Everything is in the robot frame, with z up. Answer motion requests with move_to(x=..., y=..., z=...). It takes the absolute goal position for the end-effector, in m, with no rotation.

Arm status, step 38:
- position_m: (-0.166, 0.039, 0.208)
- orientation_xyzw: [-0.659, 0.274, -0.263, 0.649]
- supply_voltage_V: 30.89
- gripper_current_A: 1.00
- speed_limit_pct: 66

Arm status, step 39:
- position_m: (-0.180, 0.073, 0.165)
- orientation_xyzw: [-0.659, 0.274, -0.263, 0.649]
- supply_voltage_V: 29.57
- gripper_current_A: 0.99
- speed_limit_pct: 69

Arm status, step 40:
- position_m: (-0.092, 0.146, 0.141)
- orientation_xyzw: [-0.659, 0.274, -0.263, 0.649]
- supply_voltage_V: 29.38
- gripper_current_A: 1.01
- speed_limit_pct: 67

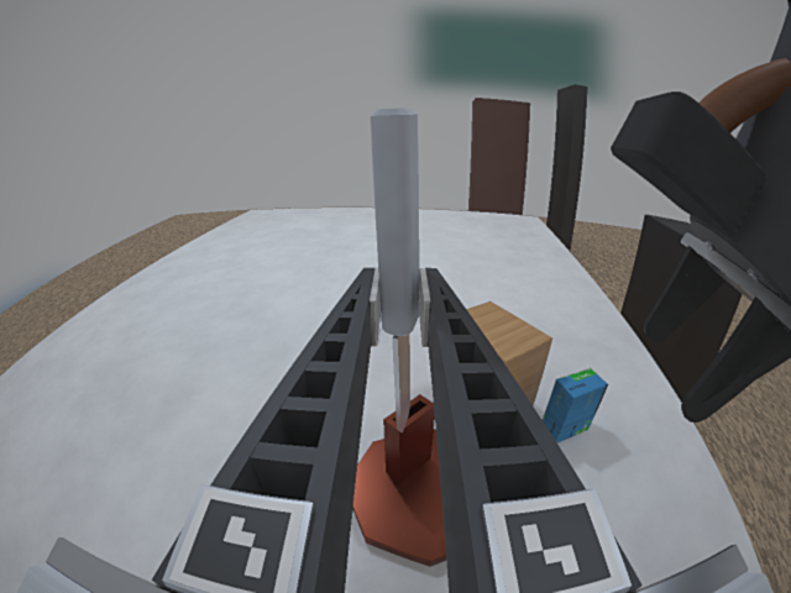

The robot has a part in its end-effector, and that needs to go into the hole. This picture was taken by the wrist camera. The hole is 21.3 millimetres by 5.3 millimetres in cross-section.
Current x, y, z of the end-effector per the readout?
(-0.092, 0.146, 0.141)
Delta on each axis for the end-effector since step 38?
(0.074, 0.107, -0.067)
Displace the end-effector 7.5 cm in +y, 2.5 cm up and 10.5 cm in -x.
move_to(x=-0.197, y=0.221, z=0.166)
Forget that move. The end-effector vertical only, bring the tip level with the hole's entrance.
move_to(x=-0.092, y=0.146, z=0.137)
